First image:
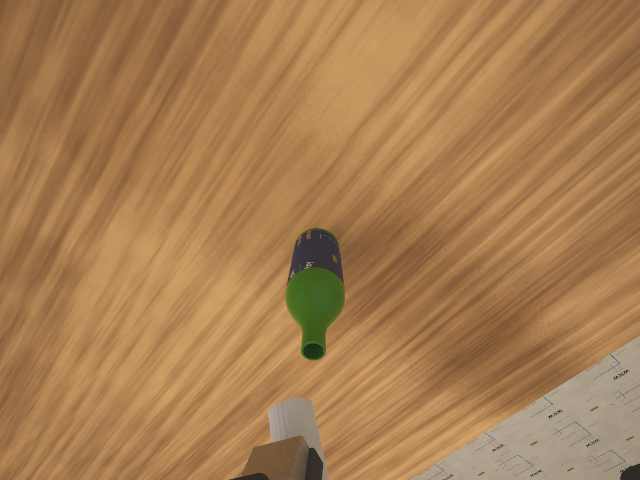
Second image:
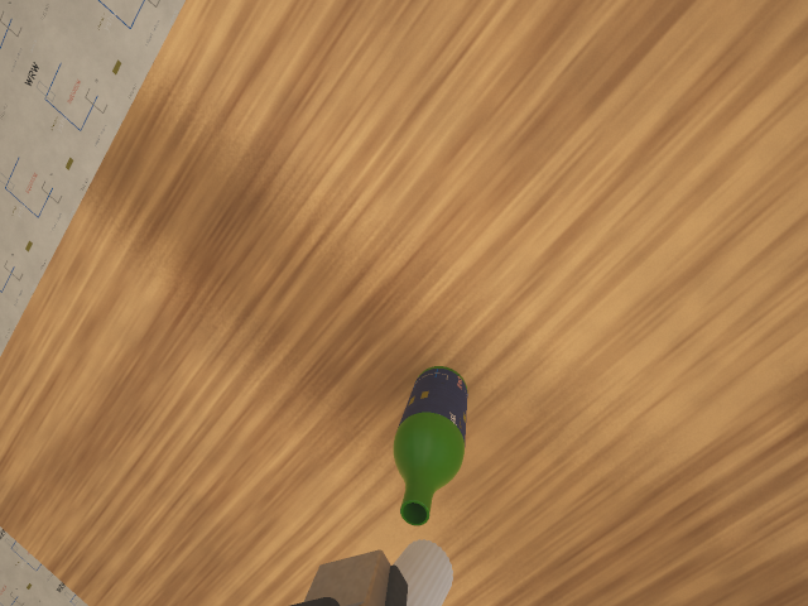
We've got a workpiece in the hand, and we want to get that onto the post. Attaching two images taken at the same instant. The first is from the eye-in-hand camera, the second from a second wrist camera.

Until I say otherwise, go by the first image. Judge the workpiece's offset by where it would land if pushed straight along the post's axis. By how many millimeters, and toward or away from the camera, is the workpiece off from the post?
3.9 mm away from the camera.

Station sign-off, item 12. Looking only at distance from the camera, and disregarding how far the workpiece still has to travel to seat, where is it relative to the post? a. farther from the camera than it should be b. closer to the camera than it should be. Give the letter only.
a

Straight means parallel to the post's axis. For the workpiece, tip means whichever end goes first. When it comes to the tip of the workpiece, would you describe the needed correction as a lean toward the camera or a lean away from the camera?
Away

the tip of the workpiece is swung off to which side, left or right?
left

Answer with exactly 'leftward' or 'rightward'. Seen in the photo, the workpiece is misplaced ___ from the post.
leftward

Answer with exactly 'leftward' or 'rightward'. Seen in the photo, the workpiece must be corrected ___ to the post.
rightward

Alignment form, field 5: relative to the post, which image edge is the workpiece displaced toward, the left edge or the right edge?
Left edge
